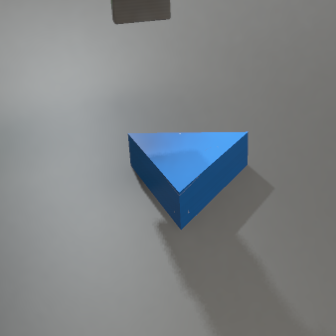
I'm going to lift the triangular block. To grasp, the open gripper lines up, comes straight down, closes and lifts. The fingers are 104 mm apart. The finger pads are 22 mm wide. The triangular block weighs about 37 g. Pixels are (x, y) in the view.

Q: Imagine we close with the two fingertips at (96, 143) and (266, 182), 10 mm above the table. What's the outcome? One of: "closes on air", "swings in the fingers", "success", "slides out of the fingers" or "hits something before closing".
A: success
